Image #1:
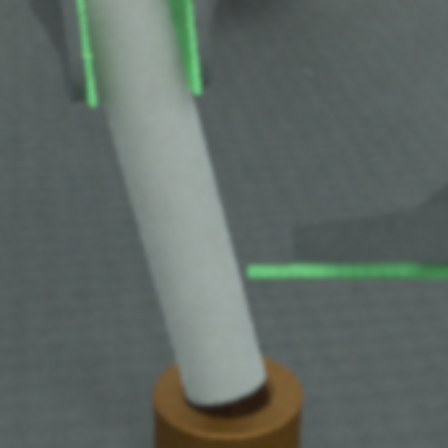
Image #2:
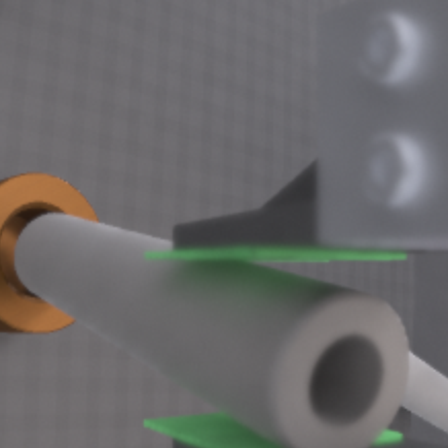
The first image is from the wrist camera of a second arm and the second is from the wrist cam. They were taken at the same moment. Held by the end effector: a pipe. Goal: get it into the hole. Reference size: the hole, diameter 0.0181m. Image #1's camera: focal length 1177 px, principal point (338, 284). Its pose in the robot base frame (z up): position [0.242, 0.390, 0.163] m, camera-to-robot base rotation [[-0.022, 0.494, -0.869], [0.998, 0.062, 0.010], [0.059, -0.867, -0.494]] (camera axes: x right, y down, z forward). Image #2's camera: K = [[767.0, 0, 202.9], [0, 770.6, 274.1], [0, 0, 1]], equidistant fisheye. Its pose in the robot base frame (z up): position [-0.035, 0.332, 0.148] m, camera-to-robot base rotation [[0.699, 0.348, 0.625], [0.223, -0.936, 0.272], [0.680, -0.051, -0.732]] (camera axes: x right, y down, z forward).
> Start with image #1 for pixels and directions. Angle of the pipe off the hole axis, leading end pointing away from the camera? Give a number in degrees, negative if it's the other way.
-11

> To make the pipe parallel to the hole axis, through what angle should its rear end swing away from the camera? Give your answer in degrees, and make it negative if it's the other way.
-11

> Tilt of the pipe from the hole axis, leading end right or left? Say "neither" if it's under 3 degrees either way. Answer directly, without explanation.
Right

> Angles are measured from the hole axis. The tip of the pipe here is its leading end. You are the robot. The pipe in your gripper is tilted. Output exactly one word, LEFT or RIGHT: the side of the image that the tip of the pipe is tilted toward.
RIGHT

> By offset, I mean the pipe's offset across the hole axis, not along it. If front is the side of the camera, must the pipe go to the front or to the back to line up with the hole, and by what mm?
To the back, 1.7 mm.
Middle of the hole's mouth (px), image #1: (228, 390)
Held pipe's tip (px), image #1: (226, 384)
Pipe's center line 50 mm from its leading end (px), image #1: (164, 159)
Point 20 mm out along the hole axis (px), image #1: (229, 311)
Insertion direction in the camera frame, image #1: [-0.06, 0.87, 0.49]
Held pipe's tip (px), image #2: (55, 256)
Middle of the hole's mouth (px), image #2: (41, 252)
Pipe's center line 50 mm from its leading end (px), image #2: (163, 302)
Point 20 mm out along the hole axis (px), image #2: (98, 243)
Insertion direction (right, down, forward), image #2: [-0.68, 0.05, 0.73]
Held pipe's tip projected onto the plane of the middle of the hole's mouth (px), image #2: (47, 257)
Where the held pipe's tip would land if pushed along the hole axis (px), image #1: (225, 395)

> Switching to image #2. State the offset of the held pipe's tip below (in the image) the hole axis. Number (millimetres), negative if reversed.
1.1

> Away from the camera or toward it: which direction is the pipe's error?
Away from the camera.

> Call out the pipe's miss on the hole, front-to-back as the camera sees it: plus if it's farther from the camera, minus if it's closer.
+1.3 mm
